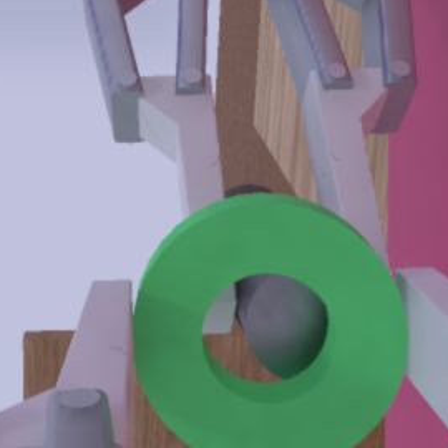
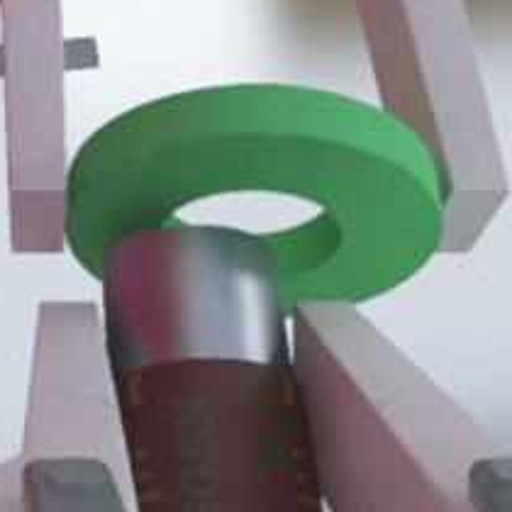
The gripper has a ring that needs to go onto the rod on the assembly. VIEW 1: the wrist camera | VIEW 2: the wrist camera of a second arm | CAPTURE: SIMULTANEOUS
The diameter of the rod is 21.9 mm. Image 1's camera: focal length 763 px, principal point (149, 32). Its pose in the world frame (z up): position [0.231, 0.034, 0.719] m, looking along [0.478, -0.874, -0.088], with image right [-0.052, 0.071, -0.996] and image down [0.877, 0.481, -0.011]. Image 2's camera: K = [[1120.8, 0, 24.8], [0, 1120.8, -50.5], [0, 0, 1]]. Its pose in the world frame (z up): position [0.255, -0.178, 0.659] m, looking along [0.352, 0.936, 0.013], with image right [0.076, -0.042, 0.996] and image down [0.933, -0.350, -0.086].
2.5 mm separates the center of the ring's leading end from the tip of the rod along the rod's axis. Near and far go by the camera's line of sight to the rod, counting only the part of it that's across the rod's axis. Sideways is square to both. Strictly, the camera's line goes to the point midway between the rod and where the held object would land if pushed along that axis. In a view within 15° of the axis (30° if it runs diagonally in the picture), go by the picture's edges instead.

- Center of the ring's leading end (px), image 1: (264, 321)
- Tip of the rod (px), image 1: (305, 324)
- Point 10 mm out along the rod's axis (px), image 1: (318, 345)
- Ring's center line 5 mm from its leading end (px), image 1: (267, 333)
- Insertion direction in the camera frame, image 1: [-0.01, 0.01, 1.00]
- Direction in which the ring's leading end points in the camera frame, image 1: [0.05, -0.04, 1.00]
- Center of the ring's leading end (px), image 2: (249, 239)
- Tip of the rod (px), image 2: (187, 263)
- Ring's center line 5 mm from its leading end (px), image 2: (247, 204)
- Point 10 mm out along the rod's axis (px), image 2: (180, 191)
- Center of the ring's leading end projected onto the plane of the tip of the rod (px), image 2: (252, 257)
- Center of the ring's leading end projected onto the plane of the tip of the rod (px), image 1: (262, 316)
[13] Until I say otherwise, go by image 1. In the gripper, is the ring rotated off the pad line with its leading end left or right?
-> Right
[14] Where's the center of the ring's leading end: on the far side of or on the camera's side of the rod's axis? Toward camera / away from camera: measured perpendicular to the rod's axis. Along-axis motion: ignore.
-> Camera's side
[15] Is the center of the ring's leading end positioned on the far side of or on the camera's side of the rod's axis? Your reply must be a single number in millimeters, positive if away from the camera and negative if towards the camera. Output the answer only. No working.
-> -5
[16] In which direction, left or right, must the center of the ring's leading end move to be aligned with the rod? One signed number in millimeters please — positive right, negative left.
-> 6
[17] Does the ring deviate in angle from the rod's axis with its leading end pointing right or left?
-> Right
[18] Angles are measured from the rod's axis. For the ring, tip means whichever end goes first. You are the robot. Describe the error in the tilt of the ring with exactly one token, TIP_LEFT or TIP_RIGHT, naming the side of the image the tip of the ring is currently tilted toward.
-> TIP_RIGHT
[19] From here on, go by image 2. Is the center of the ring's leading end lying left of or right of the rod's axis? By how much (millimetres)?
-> Right, 8 mm
